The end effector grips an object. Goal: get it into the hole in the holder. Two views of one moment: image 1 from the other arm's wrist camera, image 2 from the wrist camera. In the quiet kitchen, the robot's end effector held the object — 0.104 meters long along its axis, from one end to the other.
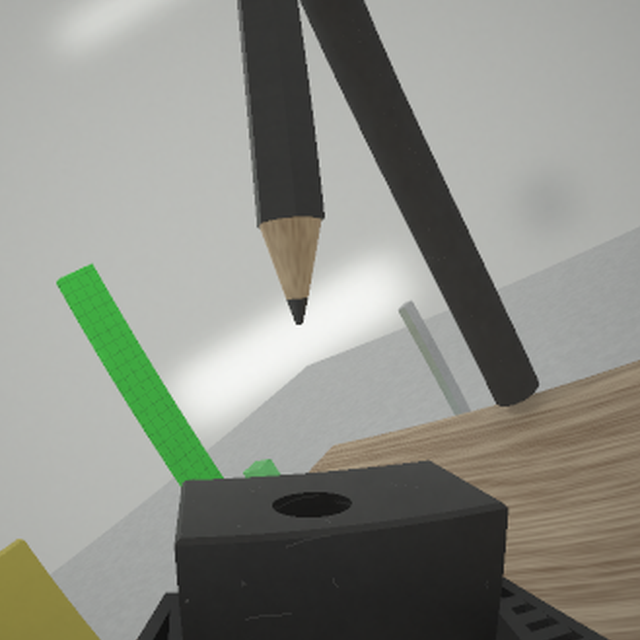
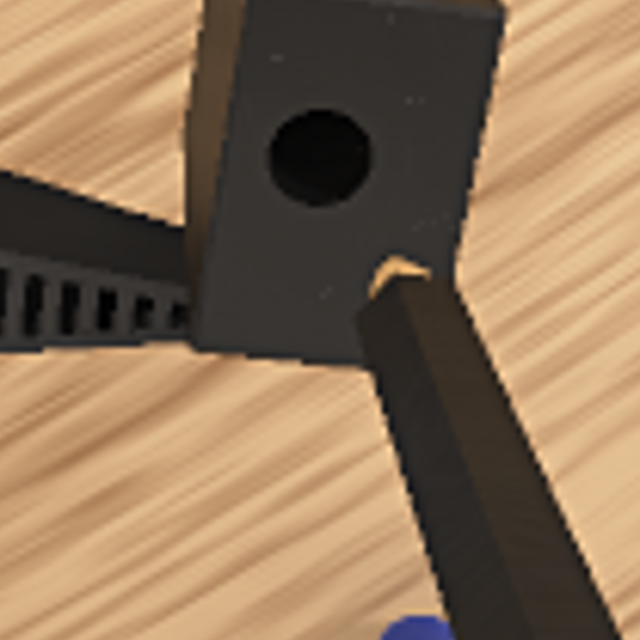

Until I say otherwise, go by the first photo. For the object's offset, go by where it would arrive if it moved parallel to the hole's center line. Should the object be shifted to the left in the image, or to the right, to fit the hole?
It should be shifted to the right.

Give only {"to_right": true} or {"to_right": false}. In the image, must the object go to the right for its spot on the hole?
{"to_right": true}

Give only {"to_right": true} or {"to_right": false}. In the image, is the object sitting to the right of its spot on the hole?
{"to_right": false}

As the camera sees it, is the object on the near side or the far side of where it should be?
the far side

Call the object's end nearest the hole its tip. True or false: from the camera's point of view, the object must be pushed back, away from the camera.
False

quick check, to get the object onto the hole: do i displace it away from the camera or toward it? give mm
toward the camera, 3.9 mm

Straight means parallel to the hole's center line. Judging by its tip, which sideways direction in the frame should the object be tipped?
Left
